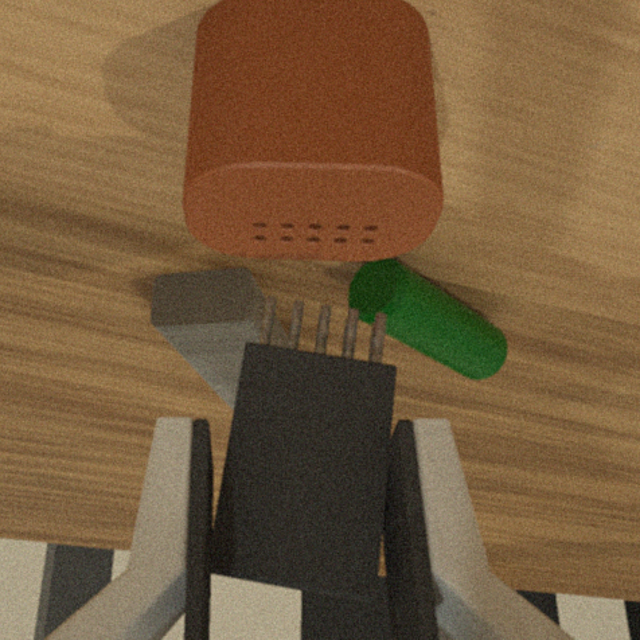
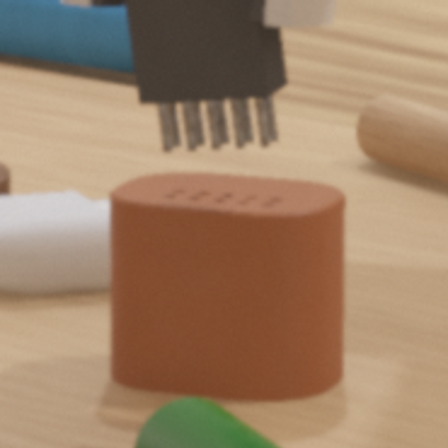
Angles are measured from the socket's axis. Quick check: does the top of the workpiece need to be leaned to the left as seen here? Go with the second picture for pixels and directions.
No.
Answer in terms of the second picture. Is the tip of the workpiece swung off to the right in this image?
Yes.
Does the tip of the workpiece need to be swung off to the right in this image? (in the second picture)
No.
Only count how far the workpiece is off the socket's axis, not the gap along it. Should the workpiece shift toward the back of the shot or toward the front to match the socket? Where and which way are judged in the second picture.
Toward the back
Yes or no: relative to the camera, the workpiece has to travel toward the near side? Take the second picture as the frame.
No
